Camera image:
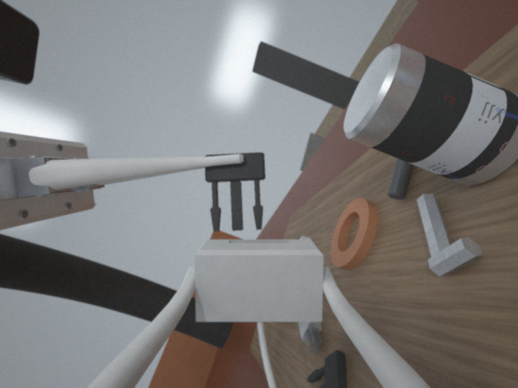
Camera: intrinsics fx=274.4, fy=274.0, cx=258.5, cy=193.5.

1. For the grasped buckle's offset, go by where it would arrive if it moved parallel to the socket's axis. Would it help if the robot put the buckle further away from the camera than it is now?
No
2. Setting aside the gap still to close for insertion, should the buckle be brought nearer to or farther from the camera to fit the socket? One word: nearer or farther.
nearer
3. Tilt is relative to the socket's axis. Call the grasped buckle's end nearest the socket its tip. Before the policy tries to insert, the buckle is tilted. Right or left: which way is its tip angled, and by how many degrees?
Right, 2 degrees
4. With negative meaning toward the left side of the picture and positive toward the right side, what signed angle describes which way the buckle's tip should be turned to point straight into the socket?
-2°
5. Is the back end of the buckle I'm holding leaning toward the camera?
No.
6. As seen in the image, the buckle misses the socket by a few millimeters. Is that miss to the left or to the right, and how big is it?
To the left, 11.8 mm
